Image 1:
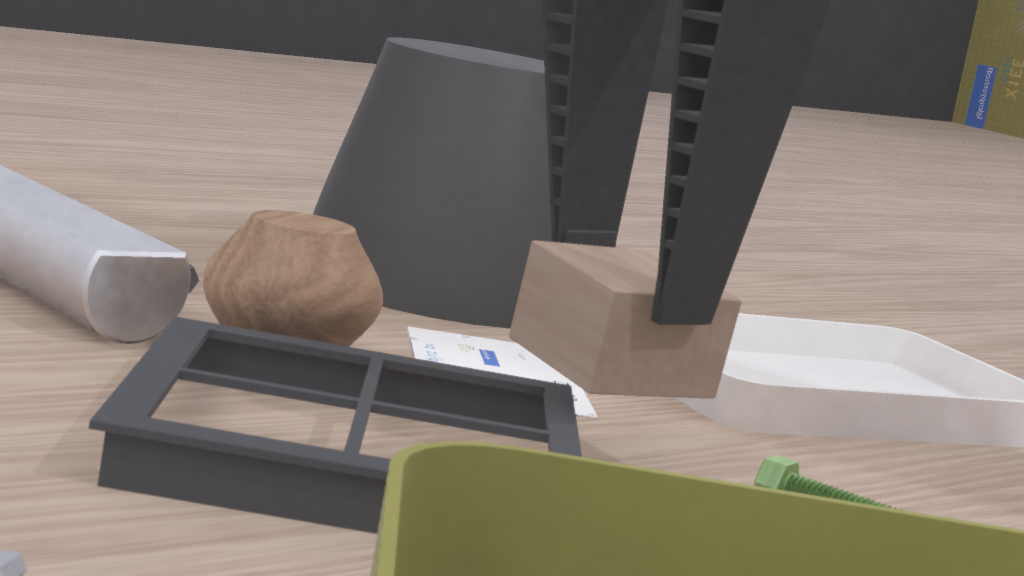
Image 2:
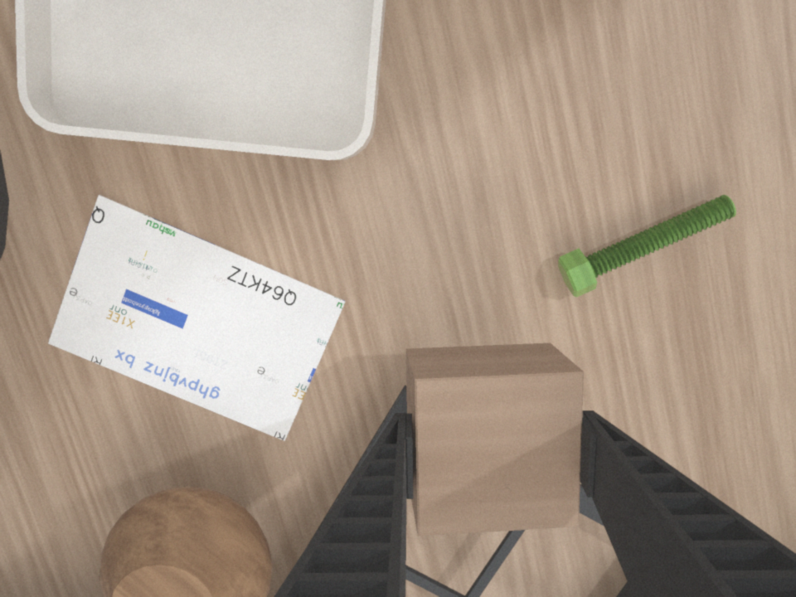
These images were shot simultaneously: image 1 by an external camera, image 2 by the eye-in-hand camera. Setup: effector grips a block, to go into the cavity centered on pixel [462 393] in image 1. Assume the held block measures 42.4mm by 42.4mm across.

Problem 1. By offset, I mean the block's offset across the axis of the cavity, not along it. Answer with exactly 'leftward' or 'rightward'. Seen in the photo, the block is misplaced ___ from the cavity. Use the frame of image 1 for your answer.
rightward

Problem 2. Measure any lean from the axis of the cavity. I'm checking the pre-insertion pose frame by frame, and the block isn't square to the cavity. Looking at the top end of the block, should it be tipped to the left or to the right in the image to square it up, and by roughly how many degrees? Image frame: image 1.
To the left, about 3°

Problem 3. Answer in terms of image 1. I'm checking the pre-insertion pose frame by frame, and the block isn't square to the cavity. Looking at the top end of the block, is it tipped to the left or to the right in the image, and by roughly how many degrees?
To the right, about 3°

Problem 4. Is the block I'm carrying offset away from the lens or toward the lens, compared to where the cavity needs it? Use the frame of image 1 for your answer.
It's offset away from the lens.

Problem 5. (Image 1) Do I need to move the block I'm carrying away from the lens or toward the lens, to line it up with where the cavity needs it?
I need to move it toward the lens.

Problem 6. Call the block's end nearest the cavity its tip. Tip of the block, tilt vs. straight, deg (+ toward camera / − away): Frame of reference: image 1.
-3°

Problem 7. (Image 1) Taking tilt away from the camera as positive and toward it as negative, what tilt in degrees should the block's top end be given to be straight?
+3°
